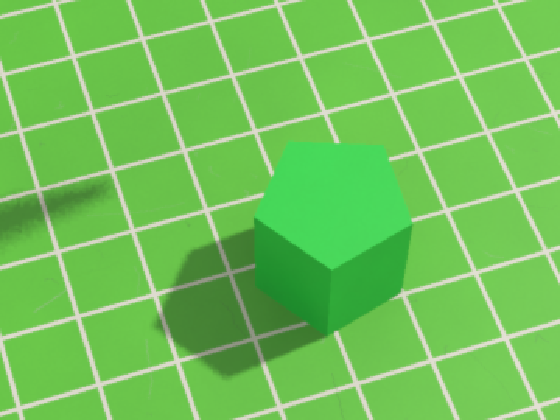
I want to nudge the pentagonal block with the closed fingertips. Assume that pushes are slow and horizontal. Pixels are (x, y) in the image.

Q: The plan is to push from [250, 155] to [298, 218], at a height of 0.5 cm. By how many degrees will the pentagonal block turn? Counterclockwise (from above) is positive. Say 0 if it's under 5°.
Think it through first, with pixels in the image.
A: In the image, it goes mostly down.
The center of mass is at [331, 235]. Projected to the push's height, it's at [329, 259].
The push's line passes through the center of mass.
Pushing down, through the center of mass, slides it with almost no turn.
Answer: 0
